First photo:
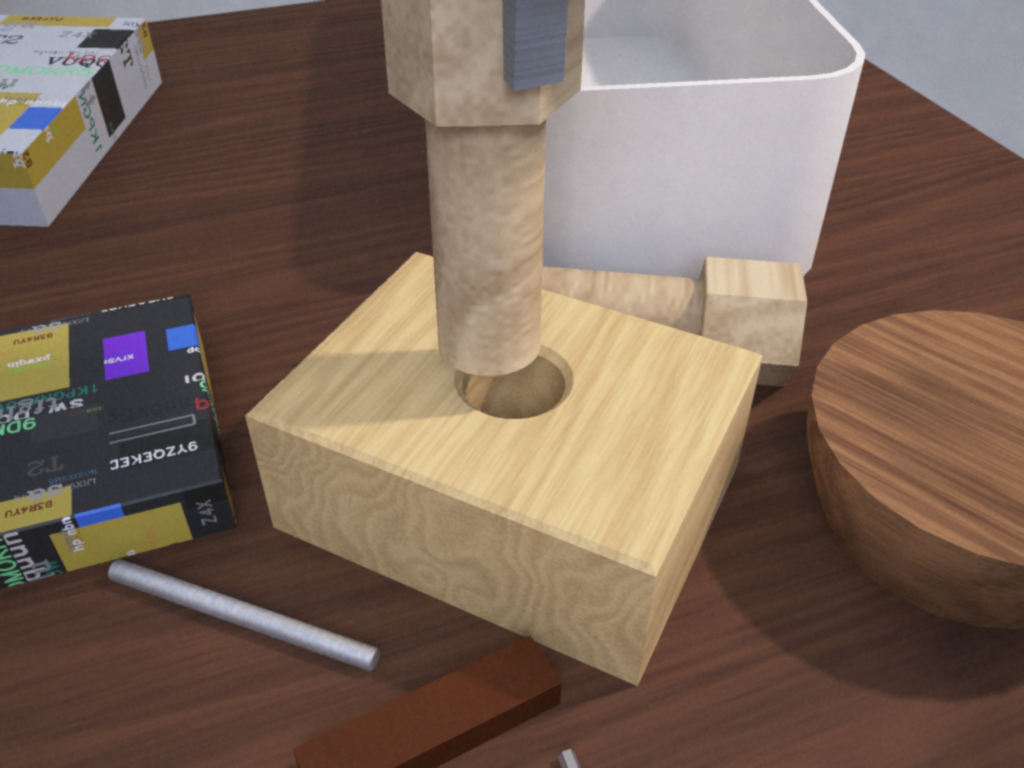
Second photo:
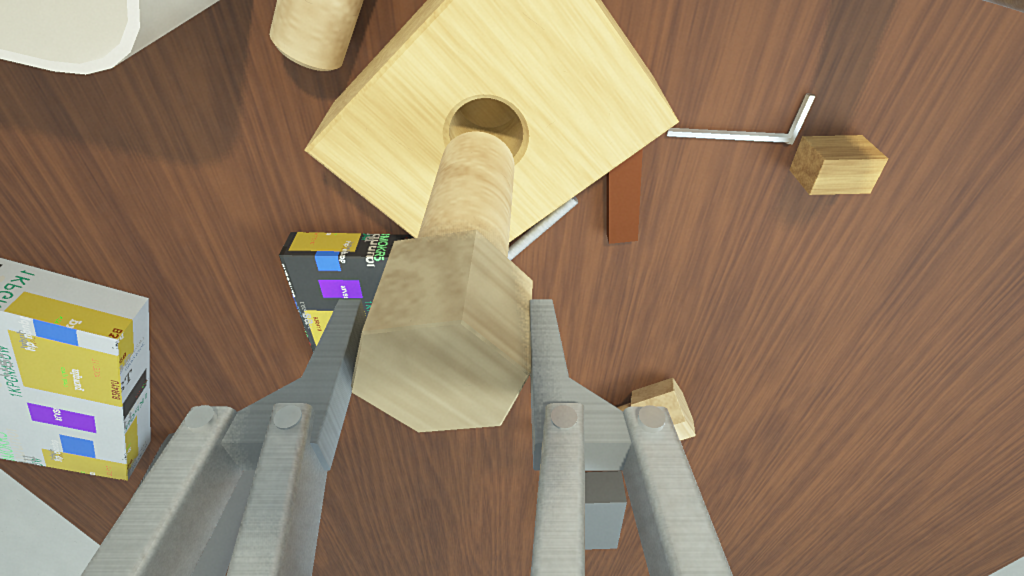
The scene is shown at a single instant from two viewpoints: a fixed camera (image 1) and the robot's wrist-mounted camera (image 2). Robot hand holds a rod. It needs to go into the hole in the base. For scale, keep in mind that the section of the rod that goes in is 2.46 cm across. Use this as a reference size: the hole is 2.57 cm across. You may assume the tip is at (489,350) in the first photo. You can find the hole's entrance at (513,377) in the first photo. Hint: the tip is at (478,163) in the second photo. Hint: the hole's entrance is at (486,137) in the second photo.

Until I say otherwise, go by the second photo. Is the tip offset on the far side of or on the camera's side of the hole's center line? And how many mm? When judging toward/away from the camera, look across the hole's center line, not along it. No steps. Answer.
Far side, 5.6 mm
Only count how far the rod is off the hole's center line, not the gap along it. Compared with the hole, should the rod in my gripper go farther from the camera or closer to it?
It should go closer to the camera.
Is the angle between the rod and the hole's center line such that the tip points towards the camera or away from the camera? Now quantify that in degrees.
Away, 1°
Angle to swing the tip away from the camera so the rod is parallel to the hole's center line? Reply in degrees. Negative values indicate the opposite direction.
-1
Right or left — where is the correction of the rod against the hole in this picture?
Right
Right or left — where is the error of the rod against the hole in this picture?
Left
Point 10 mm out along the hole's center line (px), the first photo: (513,346)
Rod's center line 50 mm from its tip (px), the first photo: (486,158)
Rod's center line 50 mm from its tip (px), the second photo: (461,253)
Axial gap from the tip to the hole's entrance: 8.4 mm
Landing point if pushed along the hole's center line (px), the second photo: (479,151)
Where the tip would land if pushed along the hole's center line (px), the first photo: (490,377)
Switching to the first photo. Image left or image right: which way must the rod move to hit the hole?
Image right
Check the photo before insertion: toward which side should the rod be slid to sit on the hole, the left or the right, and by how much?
The right, 5.9 mm
